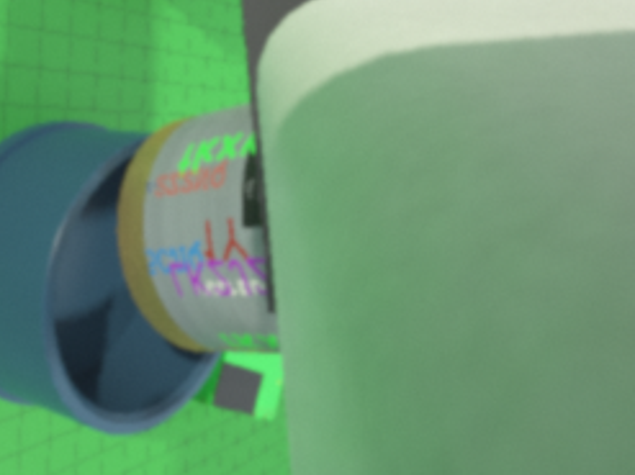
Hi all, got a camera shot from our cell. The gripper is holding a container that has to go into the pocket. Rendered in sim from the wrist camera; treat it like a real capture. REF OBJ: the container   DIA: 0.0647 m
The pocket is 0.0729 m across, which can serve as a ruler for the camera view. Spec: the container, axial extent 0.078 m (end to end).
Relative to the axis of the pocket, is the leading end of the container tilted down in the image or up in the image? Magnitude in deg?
down, 10°
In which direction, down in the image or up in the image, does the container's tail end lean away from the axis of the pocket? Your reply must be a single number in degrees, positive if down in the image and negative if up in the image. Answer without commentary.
-10
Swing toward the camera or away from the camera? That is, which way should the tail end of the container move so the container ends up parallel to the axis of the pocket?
away
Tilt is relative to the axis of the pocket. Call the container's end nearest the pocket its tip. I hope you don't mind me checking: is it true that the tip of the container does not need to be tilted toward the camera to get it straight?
No
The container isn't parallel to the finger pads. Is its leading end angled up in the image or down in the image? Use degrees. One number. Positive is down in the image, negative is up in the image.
15
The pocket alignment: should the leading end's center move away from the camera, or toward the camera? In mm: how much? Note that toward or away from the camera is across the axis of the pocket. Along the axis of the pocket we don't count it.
toward, 4.8 mm
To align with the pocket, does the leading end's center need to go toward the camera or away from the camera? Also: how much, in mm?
toward, 4.8 mm
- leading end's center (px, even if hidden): (201, 231)
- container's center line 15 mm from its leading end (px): (241, 227)
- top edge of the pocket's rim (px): (186, 155)
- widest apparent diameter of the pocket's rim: 269 px
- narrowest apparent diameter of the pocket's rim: 169 px
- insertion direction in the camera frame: [-0.81, -0.04, 0.59]
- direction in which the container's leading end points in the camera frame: [-0.74, 0.17, 0.64]
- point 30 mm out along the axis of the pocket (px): (249, 300)
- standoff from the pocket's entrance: 7.0 mm
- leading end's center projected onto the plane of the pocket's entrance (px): (182, 228)
